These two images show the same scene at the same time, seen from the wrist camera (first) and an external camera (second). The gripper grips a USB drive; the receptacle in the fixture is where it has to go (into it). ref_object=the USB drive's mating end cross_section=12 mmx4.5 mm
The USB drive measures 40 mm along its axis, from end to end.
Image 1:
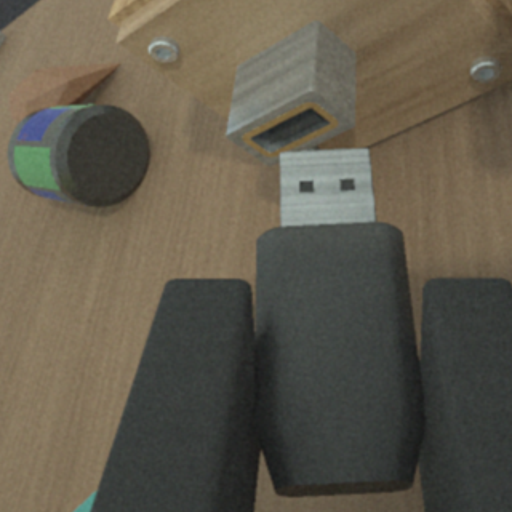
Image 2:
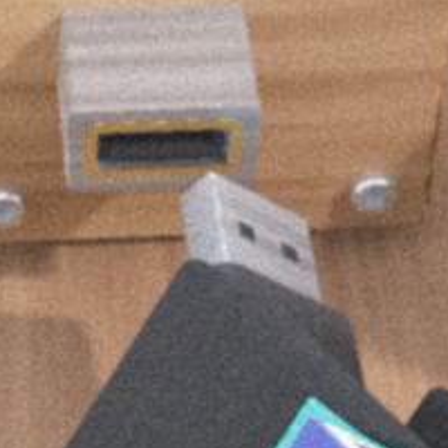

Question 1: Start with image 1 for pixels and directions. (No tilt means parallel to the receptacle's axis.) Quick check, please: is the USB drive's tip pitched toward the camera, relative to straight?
Yes
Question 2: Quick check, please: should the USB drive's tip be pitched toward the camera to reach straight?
No
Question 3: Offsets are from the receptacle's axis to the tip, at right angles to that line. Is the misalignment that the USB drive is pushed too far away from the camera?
No
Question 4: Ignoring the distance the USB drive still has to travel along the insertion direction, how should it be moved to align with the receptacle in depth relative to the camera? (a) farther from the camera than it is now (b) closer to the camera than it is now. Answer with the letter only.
a
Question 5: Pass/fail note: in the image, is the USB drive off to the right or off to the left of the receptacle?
Off to the right
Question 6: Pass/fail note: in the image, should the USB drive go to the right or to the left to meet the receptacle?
To the left
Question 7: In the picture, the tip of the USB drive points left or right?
left
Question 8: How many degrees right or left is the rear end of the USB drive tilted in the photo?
5° right.
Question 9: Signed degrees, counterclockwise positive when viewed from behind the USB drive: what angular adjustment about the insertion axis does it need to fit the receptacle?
+39
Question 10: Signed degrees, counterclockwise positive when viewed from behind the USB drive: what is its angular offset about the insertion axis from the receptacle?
-39
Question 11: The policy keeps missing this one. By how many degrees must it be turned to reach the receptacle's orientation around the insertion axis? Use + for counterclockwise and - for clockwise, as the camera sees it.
39°
